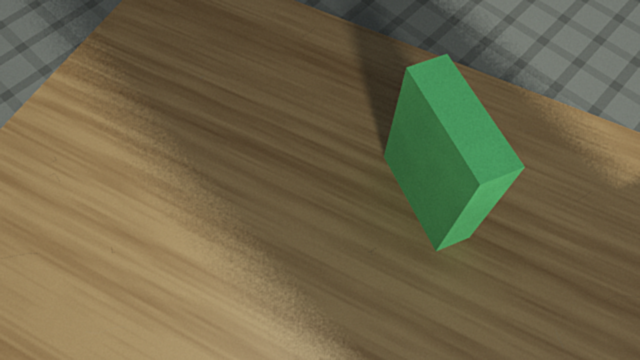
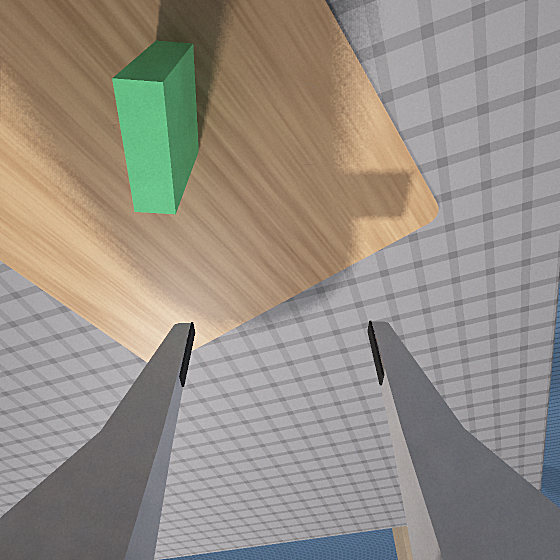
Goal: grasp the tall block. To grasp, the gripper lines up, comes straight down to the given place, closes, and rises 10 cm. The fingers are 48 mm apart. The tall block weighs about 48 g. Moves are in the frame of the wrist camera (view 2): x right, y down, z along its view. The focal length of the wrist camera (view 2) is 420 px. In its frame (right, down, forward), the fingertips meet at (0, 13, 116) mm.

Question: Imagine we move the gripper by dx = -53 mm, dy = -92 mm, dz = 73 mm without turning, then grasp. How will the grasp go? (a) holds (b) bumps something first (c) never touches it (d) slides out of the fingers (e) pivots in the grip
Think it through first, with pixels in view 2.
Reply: Open fingertips: (110, 104) and (217, 103)
Their height above the table: 17 mm
Way in: clear.
The fingers overlap it by 47 mm from their tips.
Width at the pads: 16 mm
Once gripped, the pads press on it head-on.
Weight: about 48 g
Center of mass: (165, 123), 3 mm horizontally from the middle of where it's gripped
The pads can hold that.
Answer: a

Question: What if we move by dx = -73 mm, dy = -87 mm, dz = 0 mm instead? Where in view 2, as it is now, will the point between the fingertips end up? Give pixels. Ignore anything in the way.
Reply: (15, 11)

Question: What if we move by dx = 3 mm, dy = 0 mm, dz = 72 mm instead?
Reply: (288, 308)

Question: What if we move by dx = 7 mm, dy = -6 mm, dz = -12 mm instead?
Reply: (310, 307)
